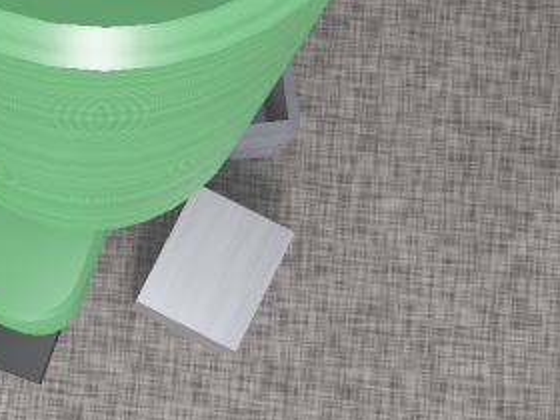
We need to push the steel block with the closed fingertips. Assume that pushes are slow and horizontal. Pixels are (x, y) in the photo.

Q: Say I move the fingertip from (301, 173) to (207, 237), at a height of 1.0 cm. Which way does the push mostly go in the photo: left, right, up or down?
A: left

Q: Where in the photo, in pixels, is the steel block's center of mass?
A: (209, 272)

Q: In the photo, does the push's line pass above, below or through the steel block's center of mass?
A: Above it

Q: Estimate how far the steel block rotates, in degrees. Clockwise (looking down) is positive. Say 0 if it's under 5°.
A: -13
